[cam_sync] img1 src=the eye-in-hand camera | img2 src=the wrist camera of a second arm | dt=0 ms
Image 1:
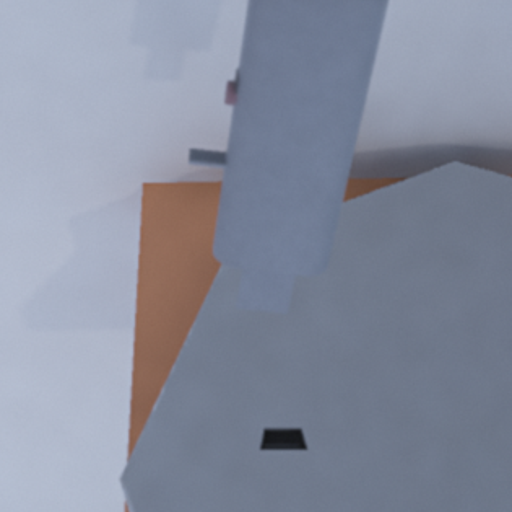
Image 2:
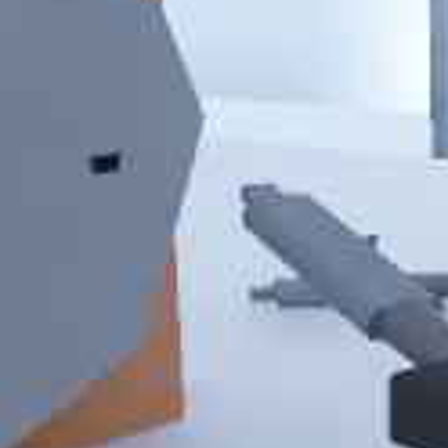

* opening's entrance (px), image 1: (283, 438)
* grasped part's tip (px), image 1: (261, 304)
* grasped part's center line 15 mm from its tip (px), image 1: (285, 172)
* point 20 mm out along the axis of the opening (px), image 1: (289, 361)
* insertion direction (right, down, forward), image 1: [0.03, 0.62, 0.79]
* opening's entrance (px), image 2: (105, 163)
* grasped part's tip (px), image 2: (253, 190)
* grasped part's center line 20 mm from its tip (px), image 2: (341, 265)
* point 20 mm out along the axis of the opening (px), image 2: (190, 178)
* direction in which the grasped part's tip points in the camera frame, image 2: [-0.43, -0.44, 0.79]
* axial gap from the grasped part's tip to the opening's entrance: 29.6 mm
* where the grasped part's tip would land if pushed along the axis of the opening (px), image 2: (122, 168)
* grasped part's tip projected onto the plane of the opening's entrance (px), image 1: (258, 430)
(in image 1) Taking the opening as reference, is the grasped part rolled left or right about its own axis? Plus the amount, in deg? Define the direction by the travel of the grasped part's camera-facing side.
3 degrees left
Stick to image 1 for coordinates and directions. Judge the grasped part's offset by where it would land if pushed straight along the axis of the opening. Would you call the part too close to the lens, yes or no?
No
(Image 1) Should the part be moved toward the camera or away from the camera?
toward the camera
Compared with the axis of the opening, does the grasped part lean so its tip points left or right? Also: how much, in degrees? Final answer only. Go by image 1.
7 degrees left
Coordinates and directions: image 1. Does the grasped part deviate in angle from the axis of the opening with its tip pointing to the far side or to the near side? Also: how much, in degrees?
20 degrees to the near side
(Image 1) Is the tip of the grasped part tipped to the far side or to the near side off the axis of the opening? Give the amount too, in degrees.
20 degrees to the near side
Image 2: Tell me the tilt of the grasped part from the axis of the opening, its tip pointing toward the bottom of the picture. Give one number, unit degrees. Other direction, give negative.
-21
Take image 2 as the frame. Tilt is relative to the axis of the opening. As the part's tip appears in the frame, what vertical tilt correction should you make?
Tip tilted down
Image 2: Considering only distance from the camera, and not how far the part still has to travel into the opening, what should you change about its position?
Move it closer to the camera
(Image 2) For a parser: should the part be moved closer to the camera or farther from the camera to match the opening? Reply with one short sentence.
It should be moved closer to the camera.
